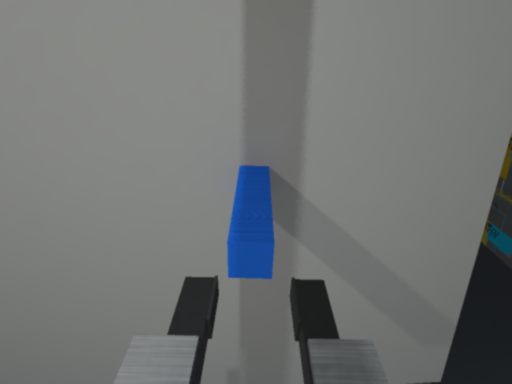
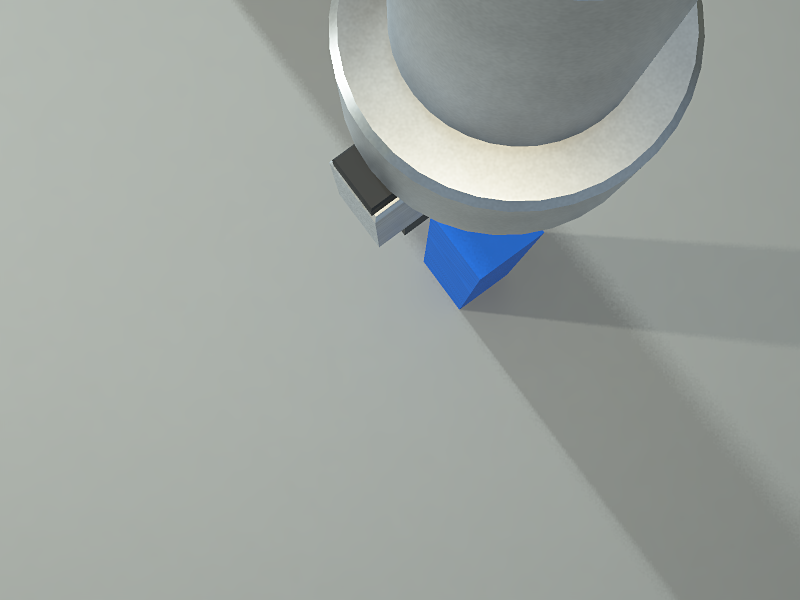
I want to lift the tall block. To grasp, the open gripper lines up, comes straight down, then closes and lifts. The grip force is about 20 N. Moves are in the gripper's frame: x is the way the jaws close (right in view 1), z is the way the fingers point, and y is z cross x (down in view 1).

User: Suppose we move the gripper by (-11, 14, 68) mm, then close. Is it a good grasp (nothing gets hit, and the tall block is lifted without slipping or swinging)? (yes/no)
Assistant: no

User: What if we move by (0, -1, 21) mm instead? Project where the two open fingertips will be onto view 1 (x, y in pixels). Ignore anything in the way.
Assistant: (223, 254) and (286, 256)

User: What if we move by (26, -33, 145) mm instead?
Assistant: (268, 135) and (307, 135)

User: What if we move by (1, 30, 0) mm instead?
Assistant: (222, 325) and (288, 327)
